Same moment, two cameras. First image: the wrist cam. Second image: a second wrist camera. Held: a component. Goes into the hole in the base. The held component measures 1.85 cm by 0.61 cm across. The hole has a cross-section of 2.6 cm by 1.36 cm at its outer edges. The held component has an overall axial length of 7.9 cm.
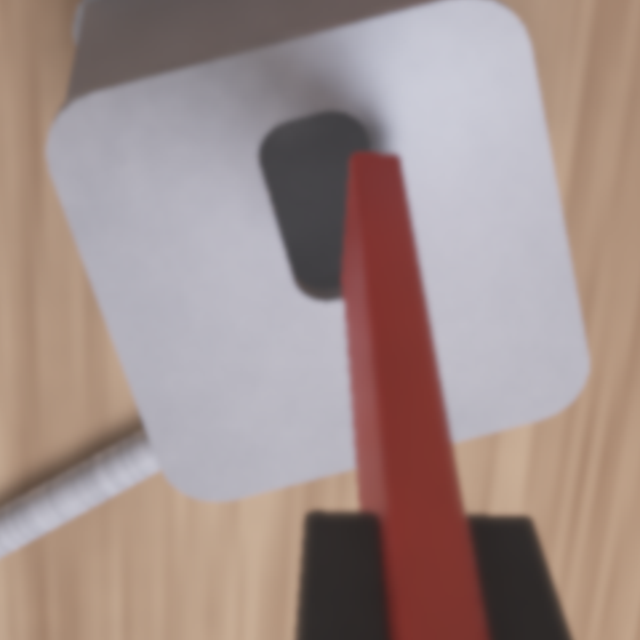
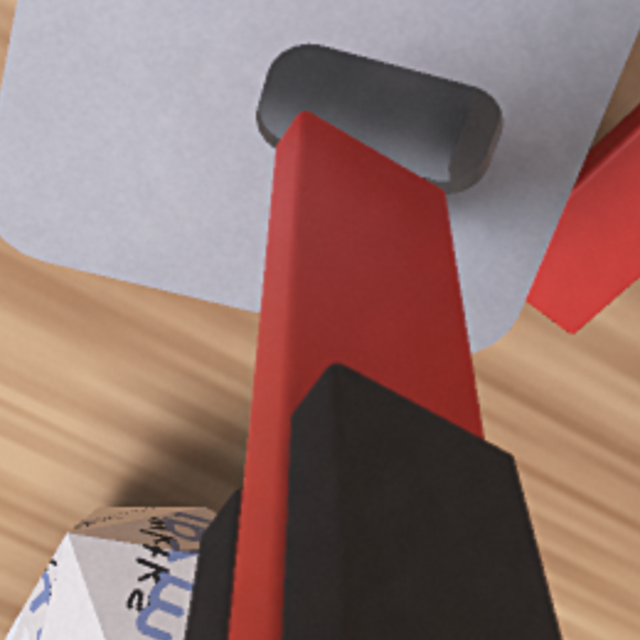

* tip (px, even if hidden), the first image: [370, 219]
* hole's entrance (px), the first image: [329, 209]
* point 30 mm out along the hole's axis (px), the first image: [361, 351]
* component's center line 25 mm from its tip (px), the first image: [385, 341]
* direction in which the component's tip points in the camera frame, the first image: [-0.02, -0.41, 0.91]
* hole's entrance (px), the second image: [379, 121]
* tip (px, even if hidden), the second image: [361, 171]
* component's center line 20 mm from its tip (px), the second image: [364, 261]
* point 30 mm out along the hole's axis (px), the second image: [382, 276]
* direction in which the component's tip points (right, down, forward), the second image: [-0.02, -0.42, 0.91]
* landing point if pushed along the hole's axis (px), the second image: [361, 154]
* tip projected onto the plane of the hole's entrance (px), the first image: [366, 205]

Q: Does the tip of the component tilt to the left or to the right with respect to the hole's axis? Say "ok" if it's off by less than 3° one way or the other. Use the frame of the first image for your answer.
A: right

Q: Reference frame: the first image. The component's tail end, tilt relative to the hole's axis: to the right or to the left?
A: left

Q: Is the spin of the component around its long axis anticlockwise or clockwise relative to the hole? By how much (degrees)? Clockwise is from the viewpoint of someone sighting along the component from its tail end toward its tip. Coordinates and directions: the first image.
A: 17° clockwise

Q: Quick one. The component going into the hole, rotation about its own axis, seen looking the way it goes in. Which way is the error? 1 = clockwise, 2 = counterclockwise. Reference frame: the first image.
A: 1

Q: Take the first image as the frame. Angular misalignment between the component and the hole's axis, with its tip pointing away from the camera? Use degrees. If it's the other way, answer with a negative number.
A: 0

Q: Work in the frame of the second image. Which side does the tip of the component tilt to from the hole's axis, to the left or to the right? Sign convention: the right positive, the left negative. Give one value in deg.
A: -1
